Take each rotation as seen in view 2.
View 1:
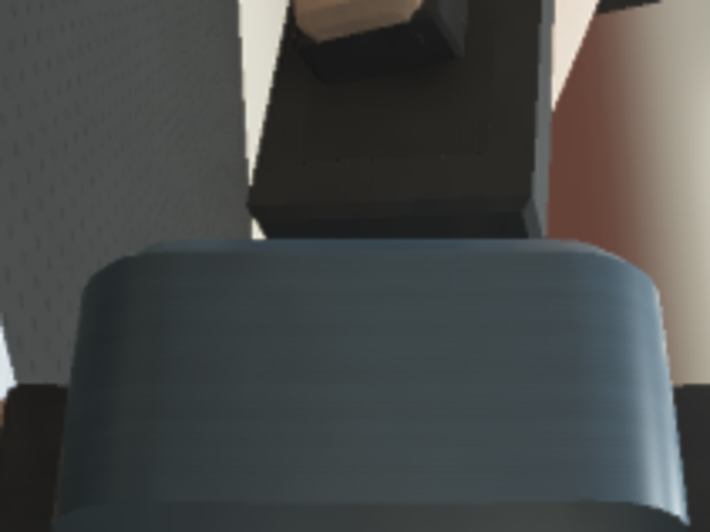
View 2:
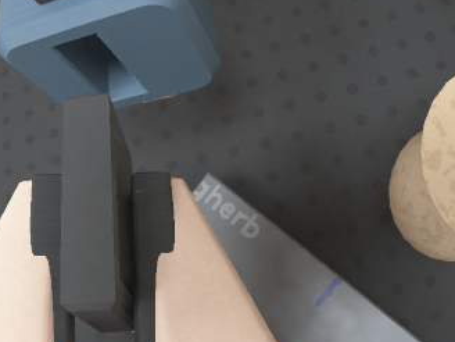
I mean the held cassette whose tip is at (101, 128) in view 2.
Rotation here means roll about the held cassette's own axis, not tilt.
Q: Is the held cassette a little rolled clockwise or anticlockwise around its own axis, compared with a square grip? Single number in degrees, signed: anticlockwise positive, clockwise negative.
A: 12
